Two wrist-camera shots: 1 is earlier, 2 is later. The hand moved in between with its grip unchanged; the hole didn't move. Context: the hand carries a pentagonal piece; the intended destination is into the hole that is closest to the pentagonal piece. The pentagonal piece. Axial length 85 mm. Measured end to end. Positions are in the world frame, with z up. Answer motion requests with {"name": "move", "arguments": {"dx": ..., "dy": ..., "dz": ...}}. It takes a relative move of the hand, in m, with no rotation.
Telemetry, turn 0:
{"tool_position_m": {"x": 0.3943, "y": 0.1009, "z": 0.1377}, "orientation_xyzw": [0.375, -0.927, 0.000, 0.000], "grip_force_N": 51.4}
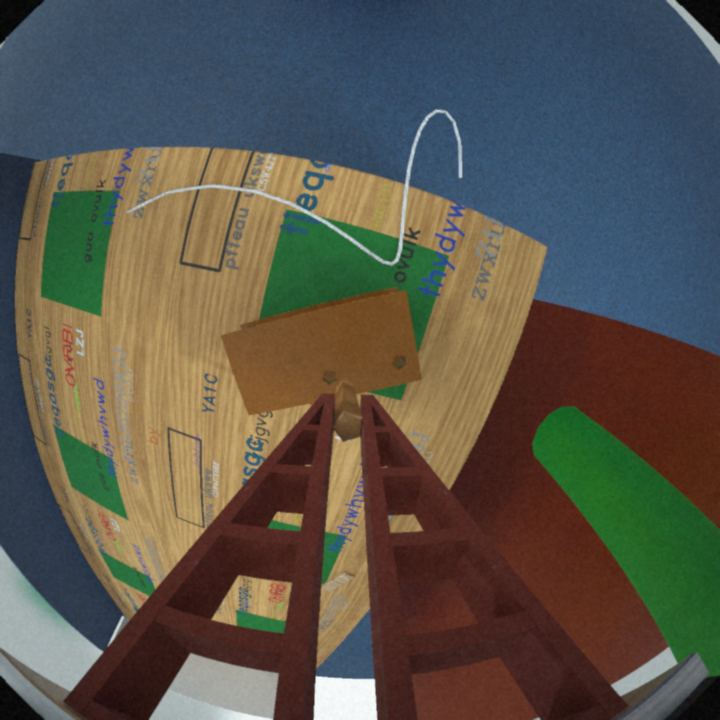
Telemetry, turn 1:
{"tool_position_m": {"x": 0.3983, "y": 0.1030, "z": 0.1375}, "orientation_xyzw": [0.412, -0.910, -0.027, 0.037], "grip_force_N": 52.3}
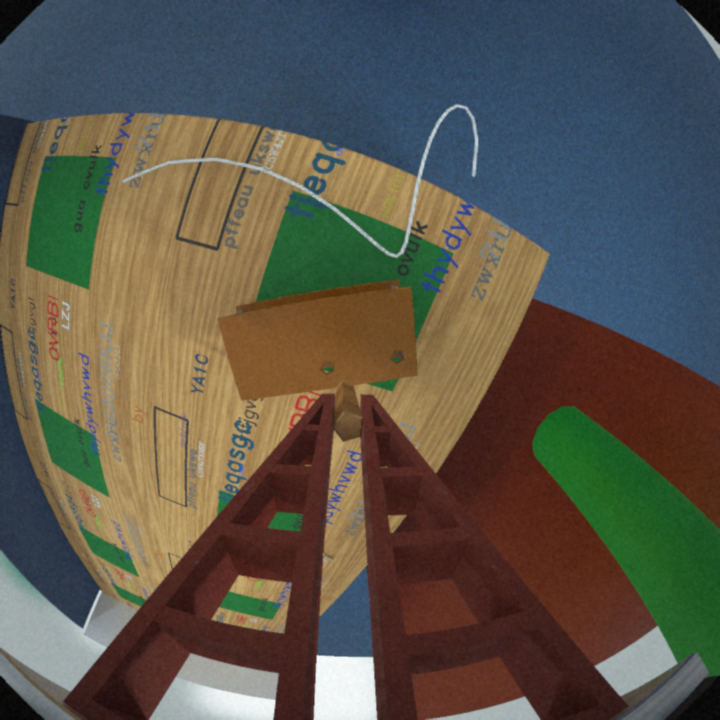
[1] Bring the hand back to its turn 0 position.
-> {"name": "move", "arguments": {"dx": -0.0040, "dy": -0.0021, "dz": 0.0002}}

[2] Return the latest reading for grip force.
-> 52.3 N
